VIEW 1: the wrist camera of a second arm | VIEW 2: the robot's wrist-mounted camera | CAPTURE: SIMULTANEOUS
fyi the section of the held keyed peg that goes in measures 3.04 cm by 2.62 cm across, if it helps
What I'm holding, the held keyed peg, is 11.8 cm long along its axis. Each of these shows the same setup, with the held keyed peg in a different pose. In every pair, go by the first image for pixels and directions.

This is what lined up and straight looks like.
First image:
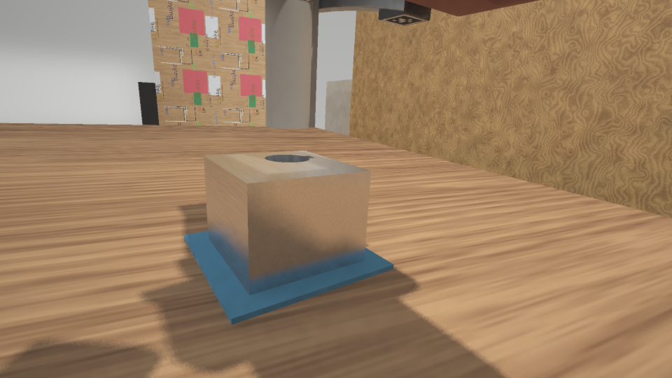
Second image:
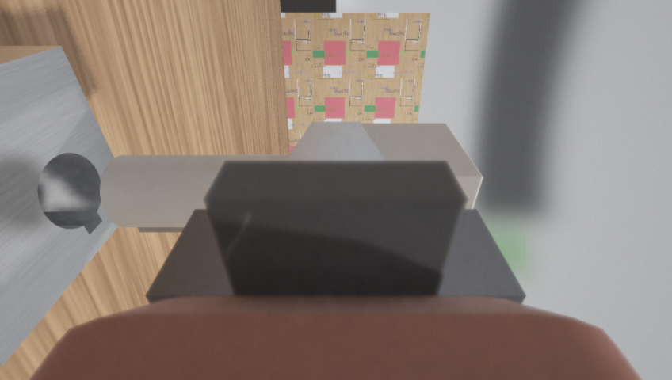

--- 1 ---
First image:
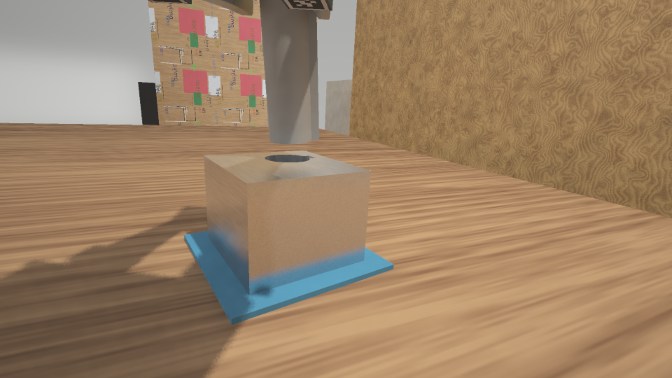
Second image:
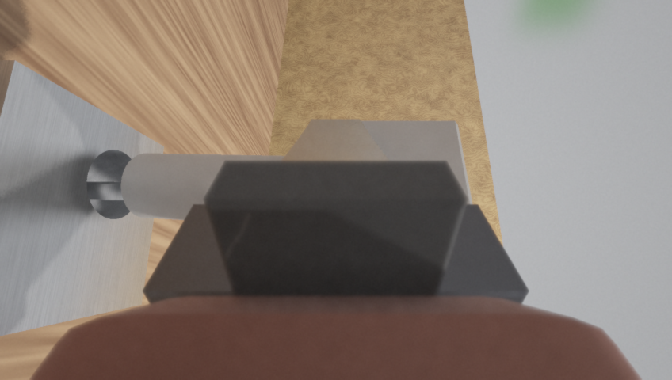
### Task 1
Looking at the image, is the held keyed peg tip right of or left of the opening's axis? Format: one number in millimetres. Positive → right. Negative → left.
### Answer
2
